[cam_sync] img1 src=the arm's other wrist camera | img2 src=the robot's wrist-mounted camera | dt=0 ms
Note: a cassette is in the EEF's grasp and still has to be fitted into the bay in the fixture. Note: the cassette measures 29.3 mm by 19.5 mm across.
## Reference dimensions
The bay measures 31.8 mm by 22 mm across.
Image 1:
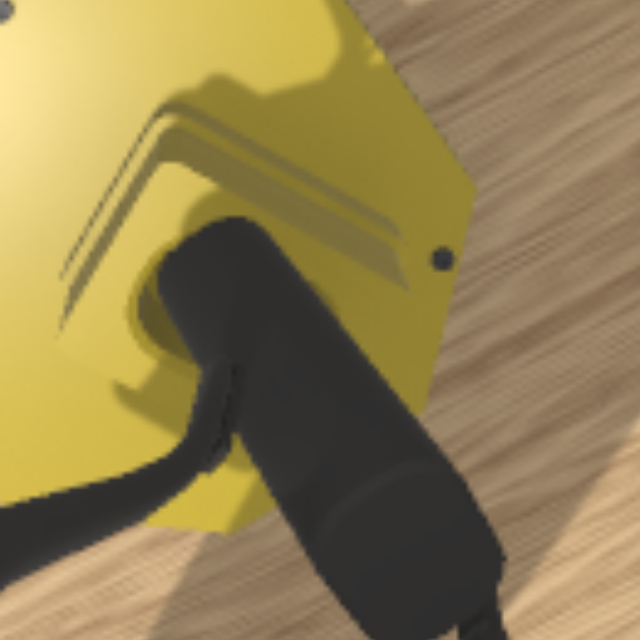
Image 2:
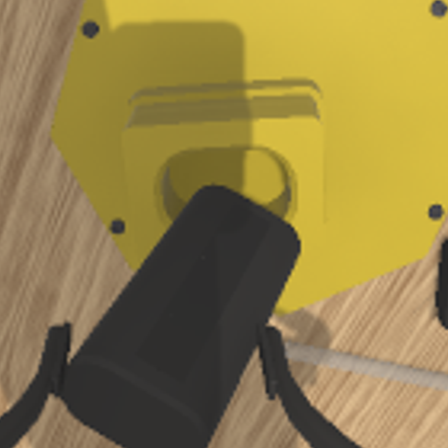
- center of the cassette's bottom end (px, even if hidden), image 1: [235, 298]
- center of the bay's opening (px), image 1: [234, 322]
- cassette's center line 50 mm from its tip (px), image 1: [361, 483]
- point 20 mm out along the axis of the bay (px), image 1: [236, 380]
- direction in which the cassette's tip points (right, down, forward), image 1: [-0.38, -0.49, 0.78]
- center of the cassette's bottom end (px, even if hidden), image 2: [242, 231]
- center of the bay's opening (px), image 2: [225, 195]
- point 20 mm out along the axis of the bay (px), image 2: [222, 230]
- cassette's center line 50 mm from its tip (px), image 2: [164, 362]
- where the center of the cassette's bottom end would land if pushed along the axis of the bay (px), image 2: [243, 219]
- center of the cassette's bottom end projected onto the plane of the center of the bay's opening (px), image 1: [234, 279]
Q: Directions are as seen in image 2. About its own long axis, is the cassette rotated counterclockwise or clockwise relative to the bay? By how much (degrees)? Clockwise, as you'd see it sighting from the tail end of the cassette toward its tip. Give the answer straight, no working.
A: clockwise, 29 degrees
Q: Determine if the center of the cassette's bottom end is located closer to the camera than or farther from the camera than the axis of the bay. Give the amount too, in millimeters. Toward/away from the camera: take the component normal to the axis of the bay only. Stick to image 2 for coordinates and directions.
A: farther, 6 mm
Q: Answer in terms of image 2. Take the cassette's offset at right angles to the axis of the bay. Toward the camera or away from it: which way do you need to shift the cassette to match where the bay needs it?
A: Toward
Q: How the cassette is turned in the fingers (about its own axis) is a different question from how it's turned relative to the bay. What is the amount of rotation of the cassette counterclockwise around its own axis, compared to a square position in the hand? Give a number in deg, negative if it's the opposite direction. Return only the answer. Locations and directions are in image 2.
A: -21
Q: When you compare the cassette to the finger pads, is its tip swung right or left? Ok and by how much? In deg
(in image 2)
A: right, 22 degrees
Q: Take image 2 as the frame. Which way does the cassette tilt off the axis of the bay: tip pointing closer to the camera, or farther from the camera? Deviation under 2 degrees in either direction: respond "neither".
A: closer
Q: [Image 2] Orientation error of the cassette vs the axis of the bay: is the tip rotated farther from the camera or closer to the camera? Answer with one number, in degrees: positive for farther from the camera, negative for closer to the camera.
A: -7
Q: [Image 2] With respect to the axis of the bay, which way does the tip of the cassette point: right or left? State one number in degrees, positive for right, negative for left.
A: 16
